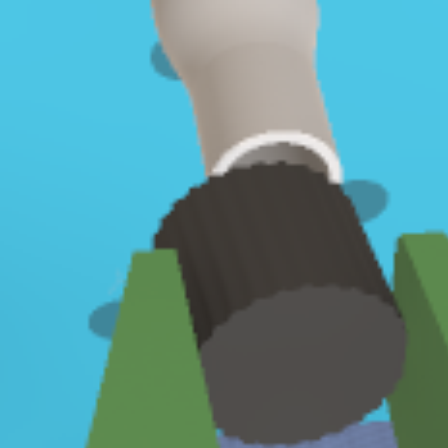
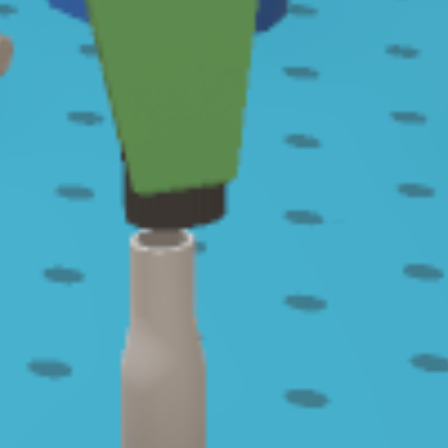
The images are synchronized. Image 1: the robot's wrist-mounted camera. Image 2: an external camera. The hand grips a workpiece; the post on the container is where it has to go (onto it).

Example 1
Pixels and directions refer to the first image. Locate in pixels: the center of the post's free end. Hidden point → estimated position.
[275, 184]
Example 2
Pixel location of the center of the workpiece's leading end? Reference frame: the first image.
[253, 243]
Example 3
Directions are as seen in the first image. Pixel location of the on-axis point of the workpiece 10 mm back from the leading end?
[283, 326]
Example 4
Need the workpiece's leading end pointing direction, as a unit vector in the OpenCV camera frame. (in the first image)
[-0.10, -0.64, 0.76]
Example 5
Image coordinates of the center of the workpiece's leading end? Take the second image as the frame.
[175, 215]
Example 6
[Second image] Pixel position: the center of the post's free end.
[162, 238]
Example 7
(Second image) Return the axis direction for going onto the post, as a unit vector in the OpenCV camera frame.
[0.09, 0.85, 0.52]
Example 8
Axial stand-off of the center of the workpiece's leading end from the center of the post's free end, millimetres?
5 mm
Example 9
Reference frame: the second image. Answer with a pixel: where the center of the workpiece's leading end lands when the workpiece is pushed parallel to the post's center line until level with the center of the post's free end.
[176, 243]
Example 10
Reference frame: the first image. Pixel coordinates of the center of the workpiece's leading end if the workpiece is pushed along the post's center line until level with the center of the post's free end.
[244, 204]
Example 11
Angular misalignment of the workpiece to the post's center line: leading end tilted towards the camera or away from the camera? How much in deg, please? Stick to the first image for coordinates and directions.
0°
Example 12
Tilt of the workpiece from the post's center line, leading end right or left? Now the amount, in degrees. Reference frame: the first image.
6° left
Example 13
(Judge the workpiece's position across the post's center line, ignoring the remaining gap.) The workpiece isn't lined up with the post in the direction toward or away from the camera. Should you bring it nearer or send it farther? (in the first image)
Nearer
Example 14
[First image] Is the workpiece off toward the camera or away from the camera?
away from the camera
